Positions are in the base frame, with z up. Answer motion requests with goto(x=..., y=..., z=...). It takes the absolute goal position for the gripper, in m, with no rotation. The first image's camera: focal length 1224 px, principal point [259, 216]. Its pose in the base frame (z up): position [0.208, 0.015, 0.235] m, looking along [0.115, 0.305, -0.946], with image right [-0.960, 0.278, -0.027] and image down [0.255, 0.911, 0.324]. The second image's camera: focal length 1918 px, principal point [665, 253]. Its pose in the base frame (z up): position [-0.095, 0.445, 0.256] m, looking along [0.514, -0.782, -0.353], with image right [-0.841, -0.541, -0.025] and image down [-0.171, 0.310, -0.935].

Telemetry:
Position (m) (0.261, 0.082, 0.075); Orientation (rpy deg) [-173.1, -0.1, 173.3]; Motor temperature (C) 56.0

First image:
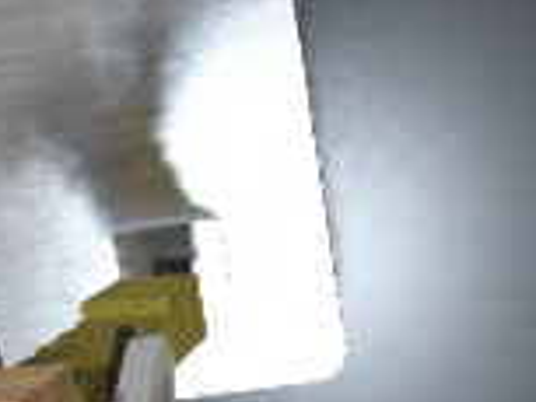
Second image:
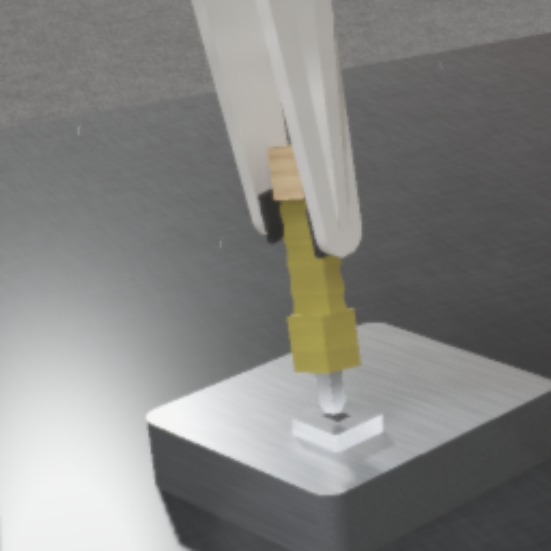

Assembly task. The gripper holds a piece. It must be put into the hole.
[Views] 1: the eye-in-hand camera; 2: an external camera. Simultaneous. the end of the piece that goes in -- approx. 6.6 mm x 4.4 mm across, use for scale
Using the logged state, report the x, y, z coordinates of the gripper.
(0.261, 0.082, 0.075)
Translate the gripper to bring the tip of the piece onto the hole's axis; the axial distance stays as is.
goto(x=0.263, y=0.079, z=0.075)
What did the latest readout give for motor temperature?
56.0 C
